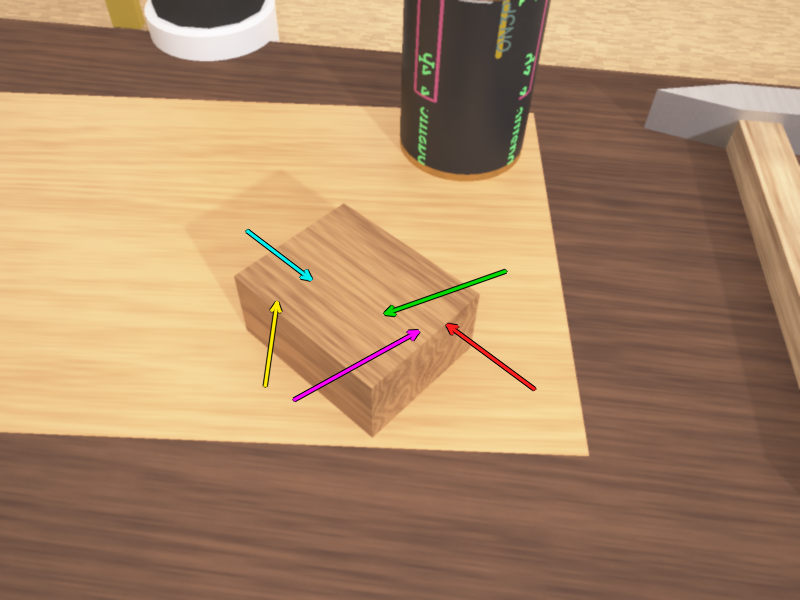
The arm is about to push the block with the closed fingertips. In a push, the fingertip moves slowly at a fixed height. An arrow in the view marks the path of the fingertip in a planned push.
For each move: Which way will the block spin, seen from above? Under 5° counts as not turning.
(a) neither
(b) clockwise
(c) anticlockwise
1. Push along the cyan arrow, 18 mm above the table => a
